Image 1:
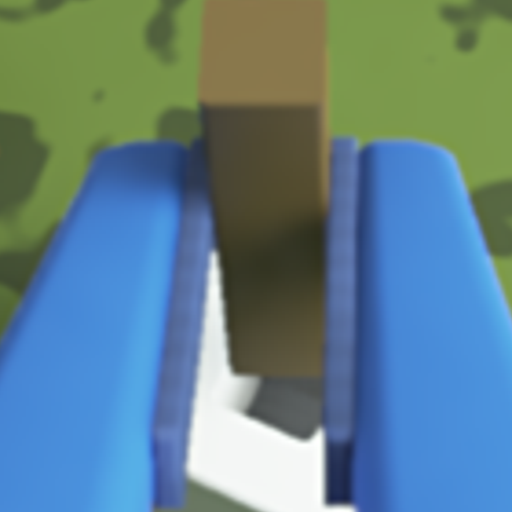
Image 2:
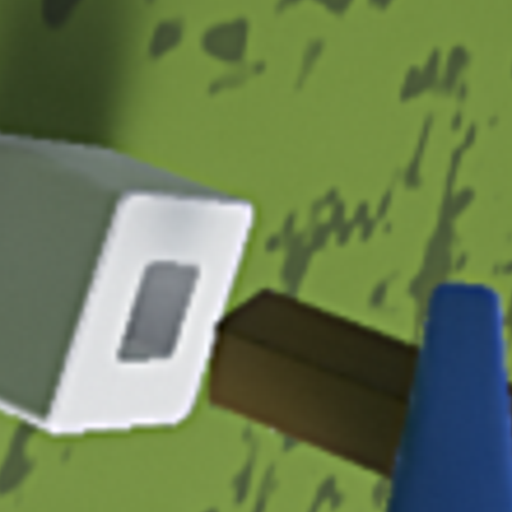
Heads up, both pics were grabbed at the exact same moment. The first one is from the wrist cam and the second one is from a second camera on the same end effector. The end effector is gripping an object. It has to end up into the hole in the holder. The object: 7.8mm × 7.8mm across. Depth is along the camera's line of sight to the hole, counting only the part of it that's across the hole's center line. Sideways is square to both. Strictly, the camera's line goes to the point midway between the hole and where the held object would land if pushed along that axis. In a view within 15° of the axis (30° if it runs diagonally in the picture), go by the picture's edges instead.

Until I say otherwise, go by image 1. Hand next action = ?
Turn the object 25° clockwise, as seen from its back end. Then push it straight in.
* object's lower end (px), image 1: x=281, y=327
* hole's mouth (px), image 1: x=284, y=373
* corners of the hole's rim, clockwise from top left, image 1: x=259, y=303, x=359, y=347, x=311, y=447, x=207, y=400
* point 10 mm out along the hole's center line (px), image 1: x=281, y=316
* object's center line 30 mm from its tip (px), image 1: x=268, y=121
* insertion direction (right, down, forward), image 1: [-0.01, 0.66, 0.75]
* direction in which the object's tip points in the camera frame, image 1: [0.00, 0.67, 0.75]
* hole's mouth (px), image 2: x=159, y=311
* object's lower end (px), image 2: x=238, y=344
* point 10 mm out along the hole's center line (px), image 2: x=255, y=351
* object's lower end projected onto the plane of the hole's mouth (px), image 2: x=159, y=311
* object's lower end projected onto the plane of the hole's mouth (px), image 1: x=284, y=373
